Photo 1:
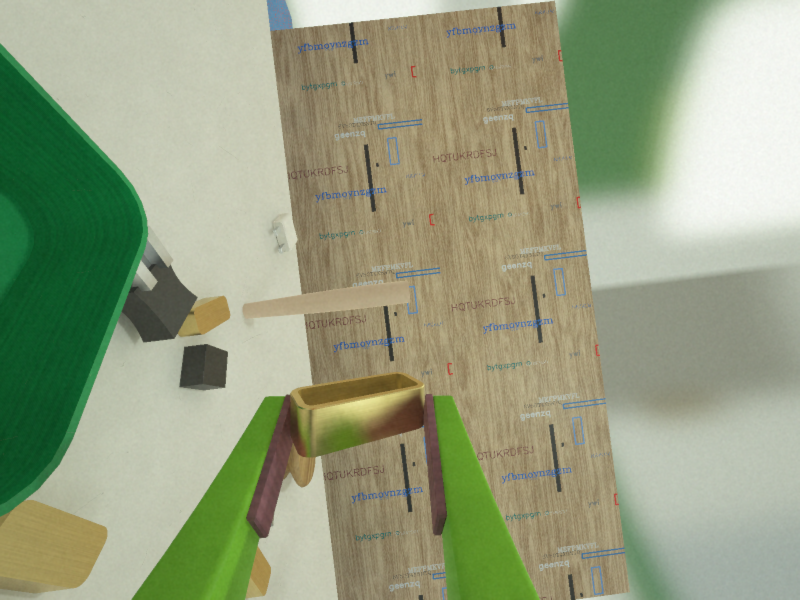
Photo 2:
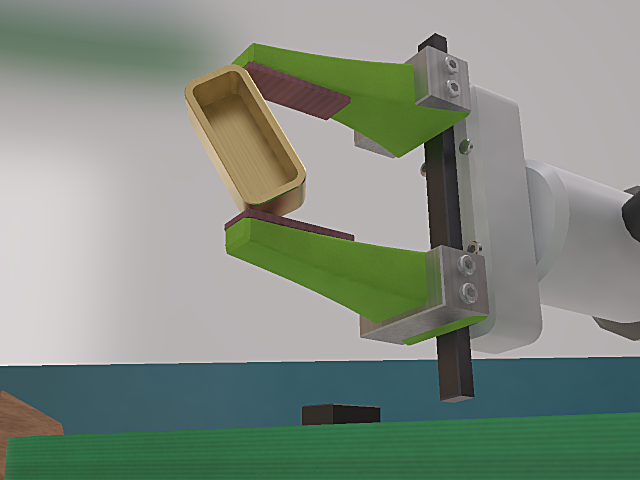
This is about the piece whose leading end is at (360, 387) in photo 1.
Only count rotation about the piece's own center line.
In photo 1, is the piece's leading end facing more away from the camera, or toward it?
toward
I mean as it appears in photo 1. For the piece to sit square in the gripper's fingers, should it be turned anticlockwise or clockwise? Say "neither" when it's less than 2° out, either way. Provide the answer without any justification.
clockwise
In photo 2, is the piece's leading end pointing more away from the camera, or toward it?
toward
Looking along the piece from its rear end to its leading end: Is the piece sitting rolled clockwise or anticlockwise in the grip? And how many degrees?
clockwise, 28°
